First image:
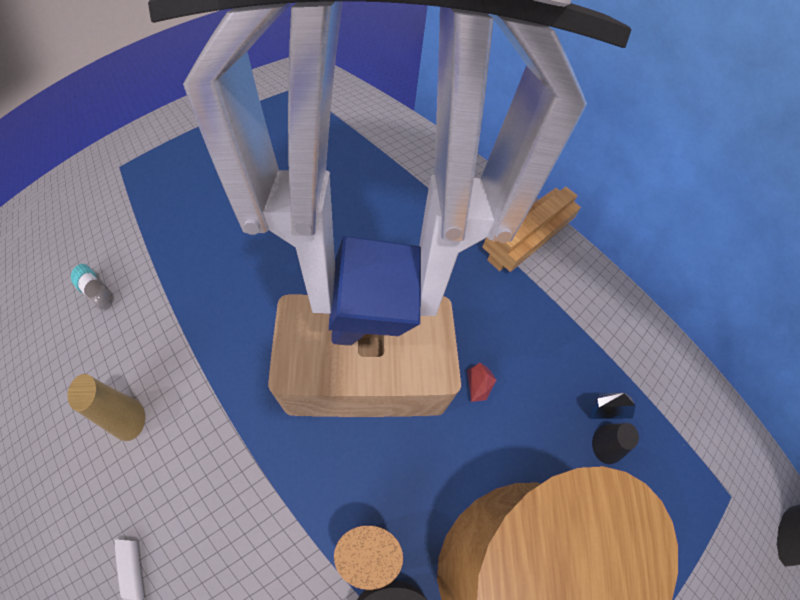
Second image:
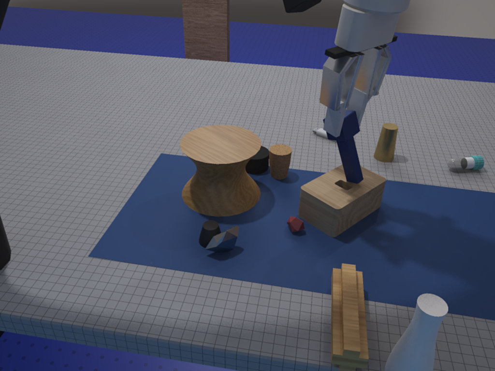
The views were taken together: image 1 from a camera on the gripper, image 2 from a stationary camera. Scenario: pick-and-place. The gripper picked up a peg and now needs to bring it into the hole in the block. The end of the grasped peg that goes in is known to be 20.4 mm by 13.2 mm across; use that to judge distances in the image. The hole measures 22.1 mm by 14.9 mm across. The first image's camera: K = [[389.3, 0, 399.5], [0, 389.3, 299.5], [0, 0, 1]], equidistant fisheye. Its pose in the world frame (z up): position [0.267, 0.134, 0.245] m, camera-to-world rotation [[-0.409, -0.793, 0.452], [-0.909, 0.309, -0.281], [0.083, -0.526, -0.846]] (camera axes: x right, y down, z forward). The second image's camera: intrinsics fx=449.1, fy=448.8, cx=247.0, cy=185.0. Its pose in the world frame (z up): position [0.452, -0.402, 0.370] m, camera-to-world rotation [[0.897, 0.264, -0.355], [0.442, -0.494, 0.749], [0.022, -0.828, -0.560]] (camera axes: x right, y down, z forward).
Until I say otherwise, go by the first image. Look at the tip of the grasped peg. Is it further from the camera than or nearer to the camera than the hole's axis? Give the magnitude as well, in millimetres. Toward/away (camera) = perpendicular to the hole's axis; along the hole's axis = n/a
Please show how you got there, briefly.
The first image: tip at (343, 327), hole at (371, 339)
The second image: tip at (355, 179), hole at (343, 184)
Let g be the gap along the axis, d the offset away from the first image's camera, and s the offset to the right in the first image
s ≈ -15.4 mm
In the first image it looks 6.2 mm out along the axis: 0.44 g + 0.9 d + 0.07 s = 6.2
In the second image it looks 8.9 mm out along the axis: 0.84 g - 0.28 d - 0.47 s = 8.9
Solving: g = 4.0 mm, d = 6.1 mm
So: 6.1 mm further

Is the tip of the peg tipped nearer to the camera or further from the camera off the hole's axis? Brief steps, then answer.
Tip at (343, 327)
50 mm back along its center line: (358, 307)
If it were straight, that would be at (339, 276)
The difference has a component of 28.0 px nearer to the camera
At about 1.86 px/mm, that's 28.0 / 1.86 = 15.1 mm
Its tail end leans asin(15.1 / 50) = 18° that way, so its tip points further from the camera
So: further

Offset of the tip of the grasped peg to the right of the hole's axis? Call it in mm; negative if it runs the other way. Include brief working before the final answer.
Tip at (343, 327), hole at (371, 339)
Gap along the axis ≈ 4.1 mm
Pushed straight in, it lands at (344, 330)
Its miss has a component of 26.8 px to the left
Scale that way ≈ 1.74 px/mm
Offset = 26.8 / 1.74 = 15.4 mm
So: -15.4
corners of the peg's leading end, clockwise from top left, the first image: (333, 308), (356, 311), (354, 346), (330, 344)
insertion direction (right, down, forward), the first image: [-0.08, 0.53, 0.85]
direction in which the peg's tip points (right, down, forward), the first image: [-0.27, 0.24, 0.93]
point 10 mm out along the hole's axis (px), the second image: (344, 178)
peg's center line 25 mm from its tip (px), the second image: (351, 163)
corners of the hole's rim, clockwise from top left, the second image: (333, 183), (340, 179), (354, 186), (347, 190)
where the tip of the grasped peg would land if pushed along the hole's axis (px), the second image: (354, 182)
